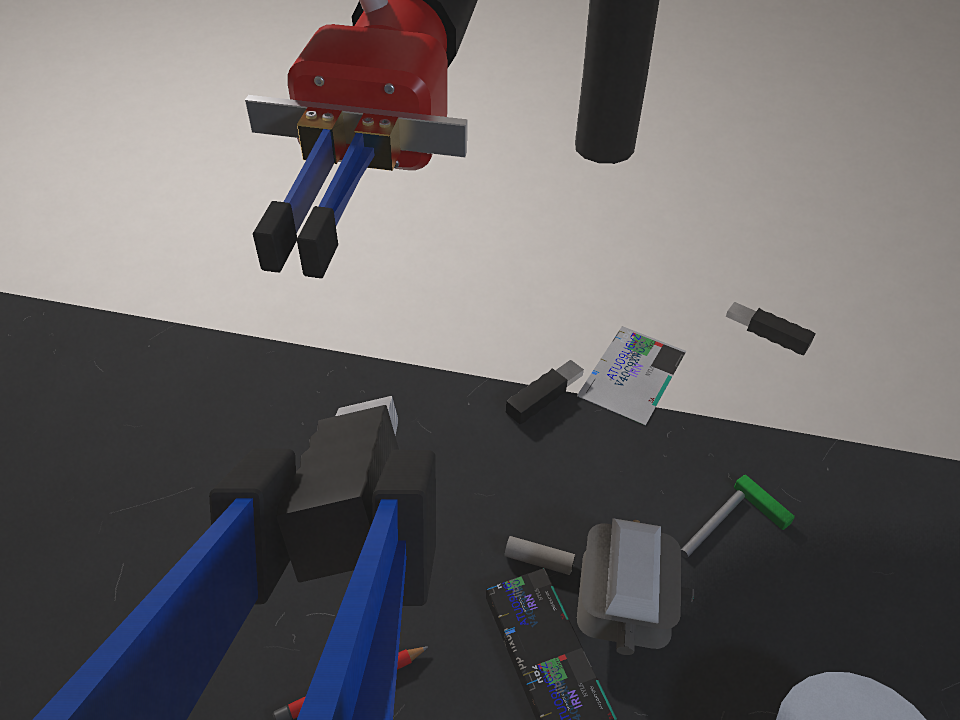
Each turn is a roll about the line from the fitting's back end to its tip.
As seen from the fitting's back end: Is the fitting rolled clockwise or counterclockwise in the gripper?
Counterclockwise
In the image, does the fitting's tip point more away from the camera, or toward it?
Away
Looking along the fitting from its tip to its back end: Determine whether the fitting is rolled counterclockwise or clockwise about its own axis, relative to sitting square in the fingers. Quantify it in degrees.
Clockwise, 13°
